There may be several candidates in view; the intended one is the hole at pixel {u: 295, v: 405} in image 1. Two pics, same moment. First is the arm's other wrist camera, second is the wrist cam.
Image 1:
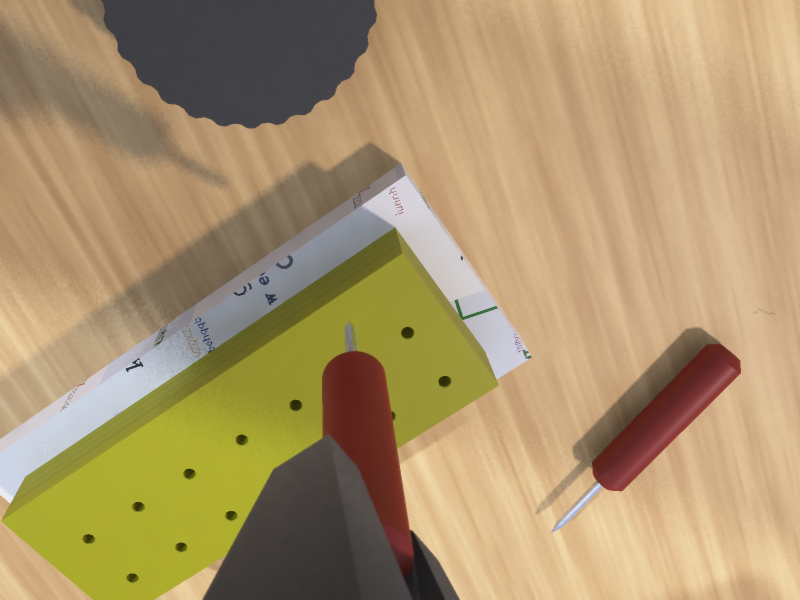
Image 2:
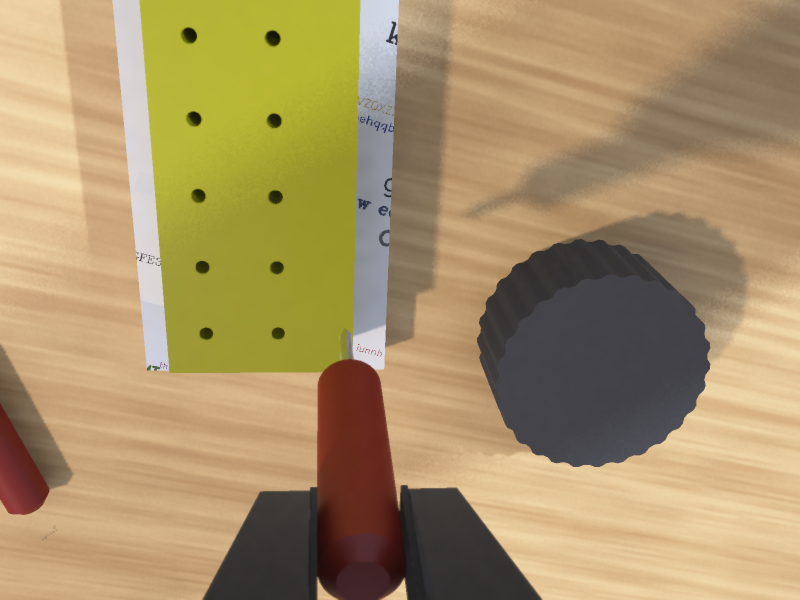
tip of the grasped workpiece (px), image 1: [349, 322]
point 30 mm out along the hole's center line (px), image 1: [290, 501]
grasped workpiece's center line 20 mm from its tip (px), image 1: [353, 377]
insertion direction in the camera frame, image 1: [-0.09, -0.40, 0.91]
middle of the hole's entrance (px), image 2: [275, 197]
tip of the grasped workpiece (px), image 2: [345, 329]
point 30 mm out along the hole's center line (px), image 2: [265, 257]
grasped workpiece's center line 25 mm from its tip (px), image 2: [350, 402]
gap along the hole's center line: 9.1 mm
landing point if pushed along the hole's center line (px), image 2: [343, 307]
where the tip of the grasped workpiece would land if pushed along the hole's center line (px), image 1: [347, 301]

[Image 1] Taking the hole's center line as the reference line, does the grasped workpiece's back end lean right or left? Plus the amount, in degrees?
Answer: 0 degrees

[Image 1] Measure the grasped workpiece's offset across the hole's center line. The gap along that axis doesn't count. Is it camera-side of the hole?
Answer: Yes.

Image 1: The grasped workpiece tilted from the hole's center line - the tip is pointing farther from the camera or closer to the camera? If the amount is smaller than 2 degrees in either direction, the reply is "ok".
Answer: ok

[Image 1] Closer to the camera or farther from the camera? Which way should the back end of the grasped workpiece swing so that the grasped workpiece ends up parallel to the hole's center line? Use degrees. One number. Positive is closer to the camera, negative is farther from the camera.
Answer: 0
